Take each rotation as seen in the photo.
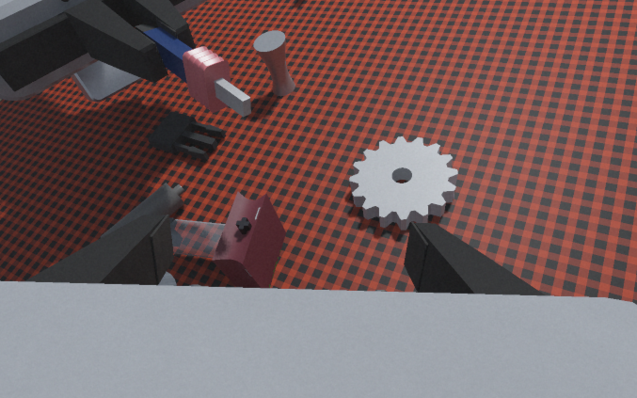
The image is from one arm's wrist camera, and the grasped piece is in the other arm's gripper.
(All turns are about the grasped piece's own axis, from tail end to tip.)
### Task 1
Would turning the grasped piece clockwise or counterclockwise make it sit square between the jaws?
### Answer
counterclockwise
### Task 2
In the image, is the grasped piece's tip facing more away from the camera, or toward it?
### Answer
toward
